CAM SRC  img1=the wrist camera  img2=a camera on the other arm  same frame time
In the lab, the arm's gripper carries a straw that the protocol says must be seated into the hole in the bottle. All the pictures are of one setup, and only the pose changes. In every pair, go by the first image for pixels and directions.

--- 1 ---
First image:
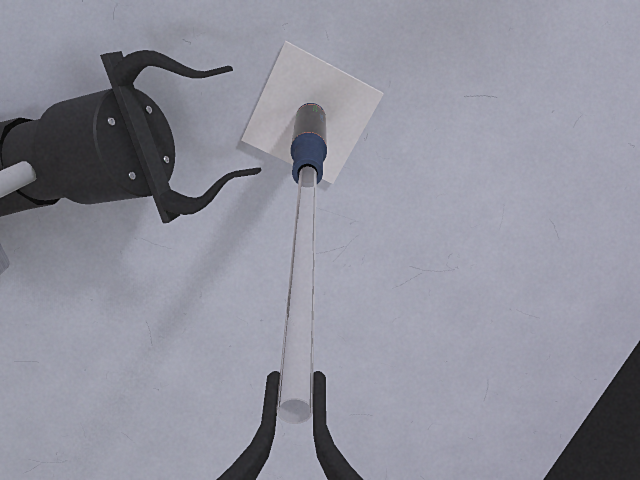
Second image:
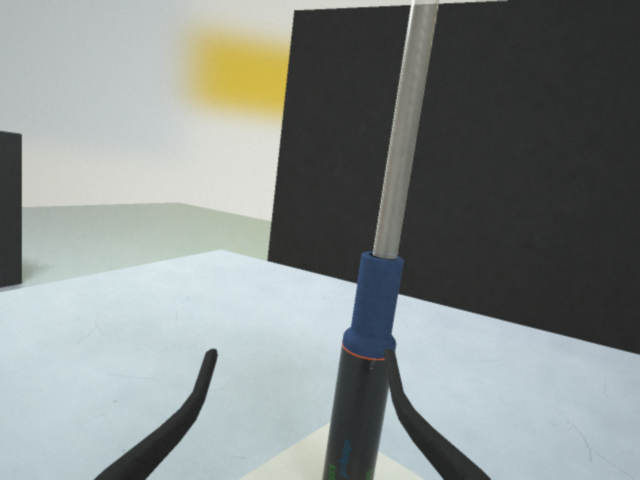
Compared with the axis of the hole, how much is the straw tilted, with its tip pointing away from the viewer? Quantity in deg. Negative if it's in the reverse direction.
0
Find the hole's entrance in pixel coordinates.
(307, 173)
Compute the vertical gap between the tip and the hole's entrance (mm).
0 mm

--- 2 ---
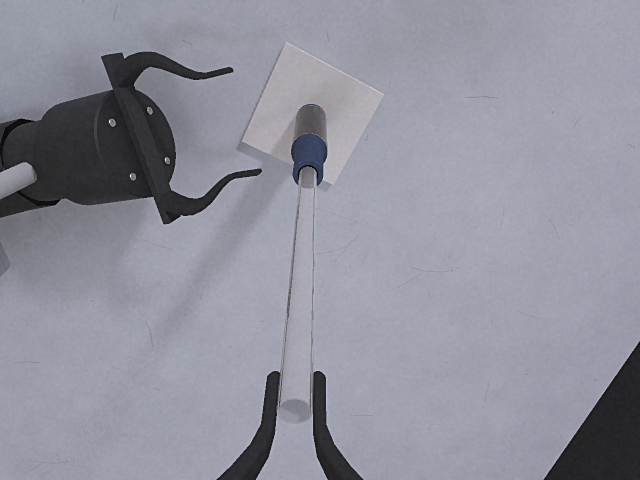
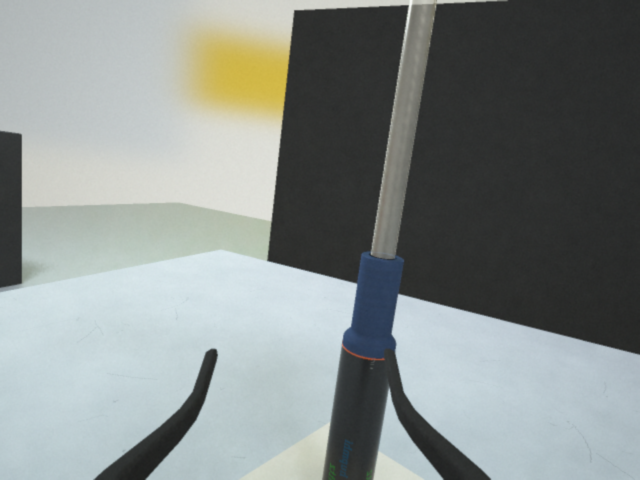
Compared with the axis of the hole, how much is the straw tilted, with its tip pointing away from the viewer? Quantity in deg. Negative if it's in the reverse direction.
0
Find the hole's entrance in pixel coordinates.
(308, 174)
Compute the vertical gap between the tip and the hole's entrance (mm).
0 mm

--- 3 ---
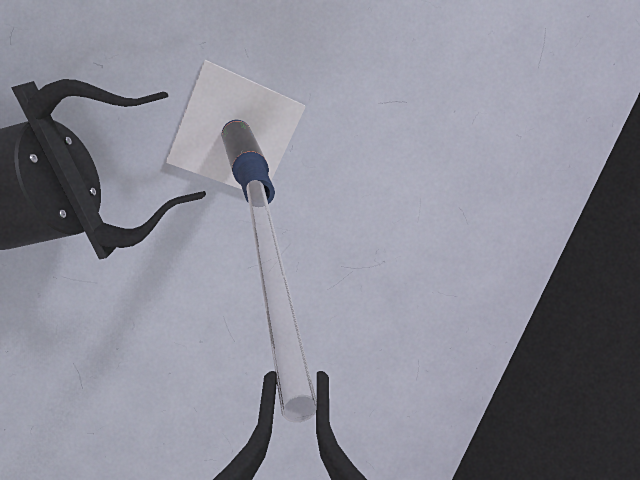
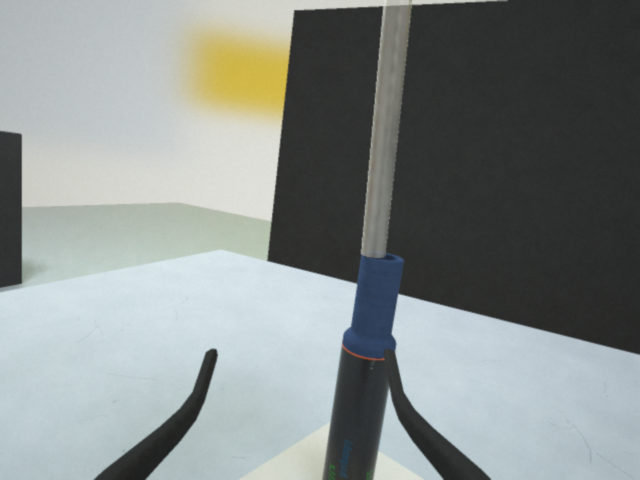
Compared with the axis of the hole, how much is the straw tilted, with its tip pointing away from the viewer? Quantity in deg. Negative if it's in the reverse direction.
4
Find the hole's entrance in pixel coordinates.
(259, 193)
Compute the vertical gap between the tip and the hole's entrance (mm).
1 mm
